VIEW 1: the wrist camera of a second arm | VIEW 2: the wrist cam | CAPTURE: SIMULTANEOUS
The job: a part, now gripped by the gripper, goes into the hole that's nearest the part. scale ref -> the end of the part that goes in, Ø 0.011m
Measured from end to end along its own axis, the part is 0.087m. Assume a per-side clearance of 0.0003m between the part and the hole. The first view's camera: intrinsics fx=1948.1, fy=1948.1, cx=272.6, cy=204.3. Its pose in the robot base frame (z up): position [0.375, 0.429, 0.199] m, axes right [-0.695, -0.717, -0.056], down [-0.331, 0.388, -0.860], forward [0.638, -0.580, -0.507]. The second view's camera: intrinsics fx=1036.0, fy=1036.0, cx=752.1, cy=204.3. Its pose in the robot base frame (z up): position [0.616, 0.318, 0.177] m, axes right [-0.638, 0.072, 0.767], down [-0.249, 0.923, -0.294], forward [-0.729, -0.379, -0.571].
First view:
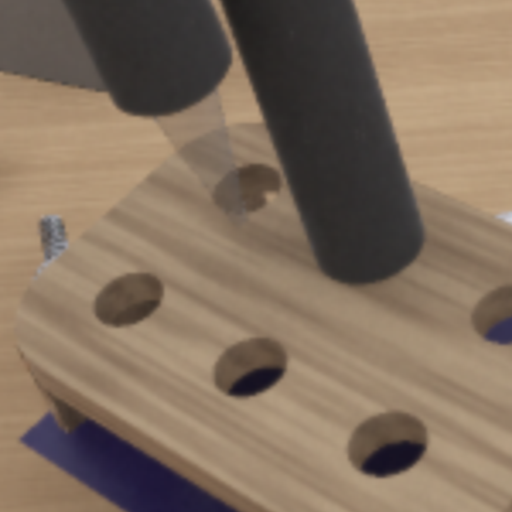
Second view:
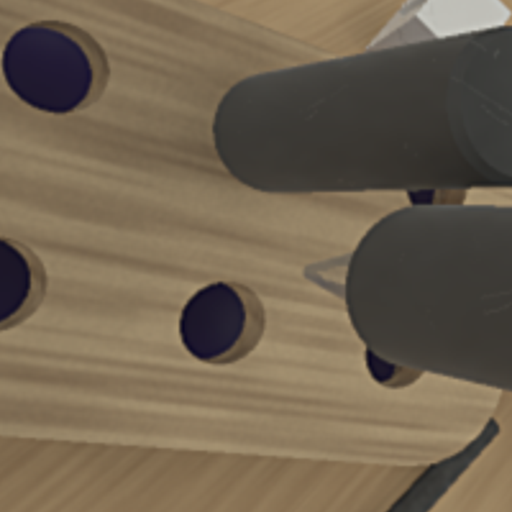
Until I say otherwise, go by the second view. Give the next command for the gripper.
Tilt the part's back end 3 deg farther from the camera, pivoting on its tip. Shift the part 8.1 mm down in the image. Then guide it straight in.
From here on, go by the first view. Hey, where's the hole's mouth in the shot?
(250, 367)
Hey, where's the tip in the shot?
(240, 221)
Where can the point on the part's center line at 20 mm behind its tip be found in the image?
(192, 118)
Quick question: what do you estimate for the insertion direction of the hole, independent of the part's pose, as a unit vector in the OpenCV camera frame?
[0.27, 0.70, 0.66]
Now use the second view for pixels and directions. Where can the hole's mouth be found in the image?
(223, 322)
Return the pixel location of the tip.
(311, 272)
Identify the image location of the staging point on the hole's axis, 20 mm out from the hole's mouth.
(289, 334)
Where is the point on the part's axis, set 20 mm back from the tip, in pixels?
(387, 281)
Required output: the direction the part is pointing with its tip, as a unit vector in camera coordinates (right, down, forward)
[-0.72, -0.01, 0.69]
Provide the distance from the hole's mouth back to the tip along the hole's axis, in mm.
23.3
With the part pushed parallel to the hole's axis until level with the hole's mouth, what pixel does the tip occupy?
(233, 265)
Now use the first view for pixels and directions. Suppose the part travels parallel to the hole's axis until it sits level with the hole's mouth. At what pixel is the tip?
(283, 329)
